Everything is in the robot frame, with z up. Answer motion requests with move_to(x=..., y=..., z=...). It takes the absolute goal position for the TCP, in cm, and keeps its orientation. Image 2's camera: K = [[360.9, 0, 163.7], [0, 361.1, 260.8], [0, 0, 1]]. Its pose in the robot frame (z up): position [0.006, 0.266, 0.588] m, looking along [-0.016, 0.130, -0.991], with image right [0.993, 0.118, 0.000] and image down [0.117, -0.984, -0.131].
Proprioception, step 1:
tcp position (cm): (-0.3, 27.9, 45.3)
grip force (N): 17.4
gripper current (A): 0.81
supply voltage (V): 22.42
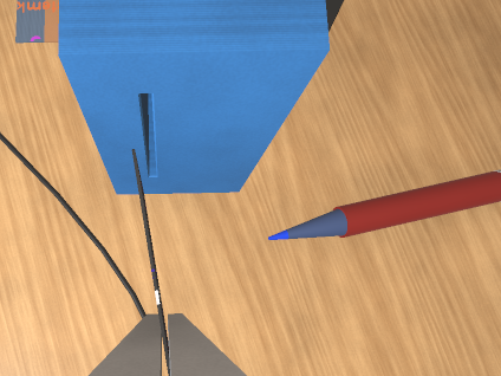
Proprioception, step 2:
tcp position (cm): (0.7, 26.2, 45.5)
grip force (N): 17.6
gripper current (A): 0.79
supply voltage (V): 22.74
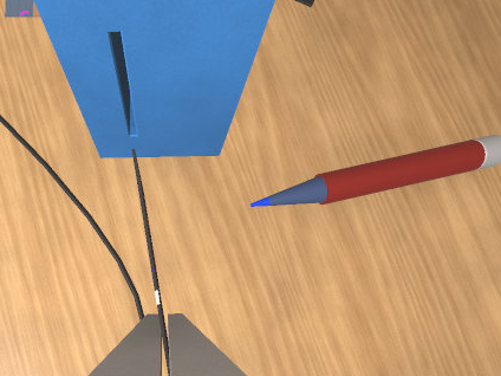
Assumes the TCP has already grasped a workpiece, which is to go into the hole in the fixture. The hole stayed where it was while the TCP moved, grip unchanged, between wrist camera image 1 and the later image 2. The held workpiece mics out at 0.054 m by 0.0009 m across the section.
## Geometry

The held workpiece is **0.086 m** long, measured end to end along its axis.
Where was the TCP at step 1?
(-0.3, 27.9, 45.3)
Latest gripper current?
0.79 A
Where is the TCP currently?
(0.7, 26.2, 45.5)
